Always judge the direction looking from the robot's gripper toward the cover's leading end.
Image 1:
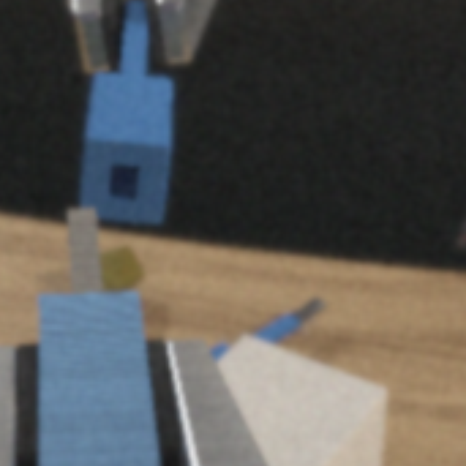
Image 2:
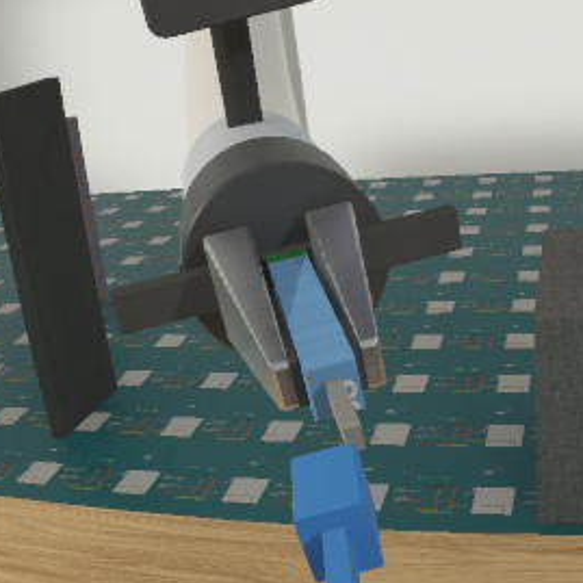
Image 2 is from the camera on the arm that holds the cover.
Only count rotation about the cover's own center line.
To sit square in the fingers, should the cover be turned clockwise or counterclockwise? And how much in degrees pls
13° clockwise
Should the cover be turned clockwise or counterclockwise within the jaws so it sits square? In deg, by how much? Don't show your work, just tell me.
13° clockwise
